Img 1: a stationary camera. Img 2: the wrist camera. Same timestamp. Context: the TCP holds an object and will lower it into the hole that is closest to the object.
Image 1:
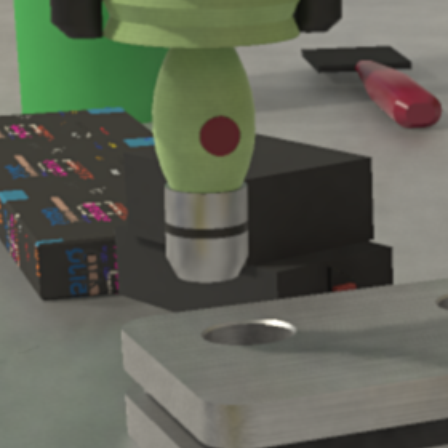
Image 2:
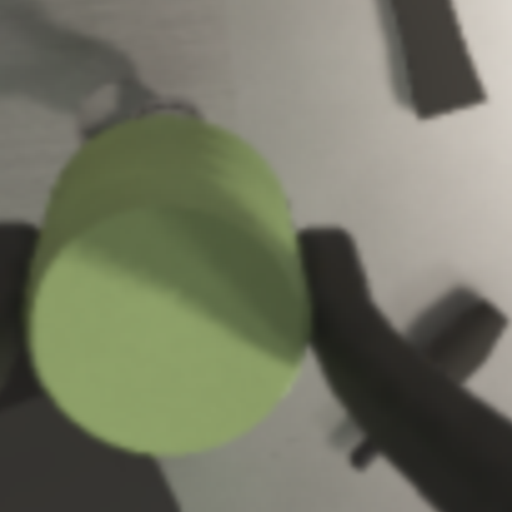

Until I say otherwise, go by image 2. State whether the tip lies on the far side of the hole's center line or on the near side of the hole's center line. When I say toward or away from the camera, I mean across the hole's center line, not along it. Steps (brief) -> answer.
Image 2: tip at [168, 130], hole at [122, 127]
Image 1: tip at [207, 274], hole at [248, 332]
Let g be the gap along the axis, d the offset away from image 2's camera, and s the offset to the right in image 2
s ≈ 6.3 mm
In image 2 it looks 0.2 mm out along the axis: 0.34 g + 0.94 d - 0.04 s = 0.2
In image 1 it looks 8.8 mm out along the axis: 0.96 g + 0.26 d - 0.06 s = 8.8
Solving: g = 10.5 mm, d = -3.3 mm
=> near side
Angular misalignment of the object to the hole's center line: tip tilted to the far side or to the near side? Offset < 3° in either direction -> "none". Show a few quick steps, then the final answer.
If it were straight, the object would be seen about 20° from end-on
It's seen about 19° from end-on
Its tail end leans 20 - 19 = 1° to the near side, so its tip points to the far side
=> none
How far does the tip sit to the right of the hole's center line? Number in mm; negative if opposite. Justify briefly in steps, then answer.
Tip at [168, 130], hole at [122, 127]
Gap along the axis ≈ 10.4 mm
Pushed straight in, it lands at [166, 105]
Its miss has a component of 44.1 px right
Scale that way ≈ 6.95 px/mm
Offset = 44.1 / 6.95 = 6.3 mm
=> 6.3
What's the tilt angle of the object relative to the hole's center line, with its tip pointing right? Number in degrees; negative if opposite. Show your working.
Tip at [168, 130]
50 mm back along its center line: [166, 290]
If it were straight, that would be at [179, 298]
The difference has a component of 12.0 px left
At about 9.95 px/mm, that's 12.0 / 9.95 = 1.2 mm
Its tail end leans asin(1.2 / 50) = 1° that way, so its tip points right
=> 1
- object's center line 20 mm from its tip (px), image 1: [204, 140]
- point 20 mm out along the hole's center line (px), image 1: [242, 202]
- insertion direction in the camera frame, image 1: [0.00, 0.96, 0.26]
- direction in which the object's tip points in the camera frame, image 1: [-0.02, 0.96, 0.27]
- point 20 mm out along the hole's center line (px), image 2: [121, 179]
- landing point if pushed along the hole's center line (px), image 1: [211, 342]
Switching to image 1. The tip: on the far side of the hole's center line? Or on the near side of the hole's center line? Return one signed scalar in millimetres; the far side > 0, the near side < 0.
-4.5
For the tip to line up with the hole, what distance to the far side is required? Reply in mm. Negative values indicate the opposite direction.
4.5
